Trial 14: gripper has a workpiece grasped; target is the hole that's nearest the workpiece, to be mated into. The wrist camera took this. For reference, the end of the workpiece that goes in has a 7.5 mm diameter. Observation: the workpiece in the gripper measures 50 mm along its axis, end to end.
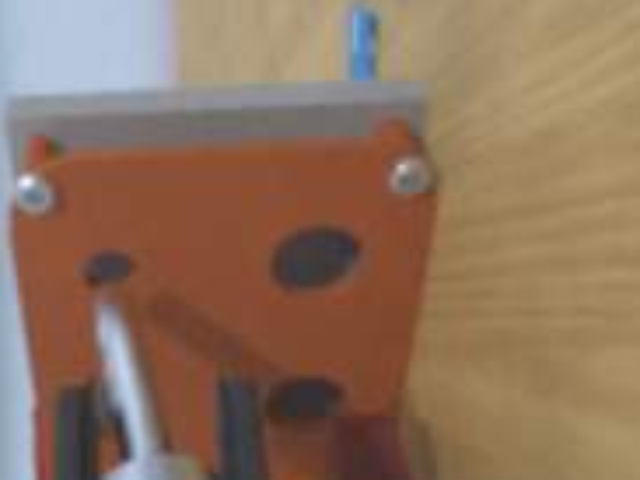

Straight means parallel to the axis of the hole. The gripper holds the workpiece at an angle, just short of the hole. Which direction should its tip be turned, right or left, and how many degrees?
Right, 9 degrees
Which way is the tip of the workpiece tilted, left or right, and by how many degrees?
Left, 9 degrees
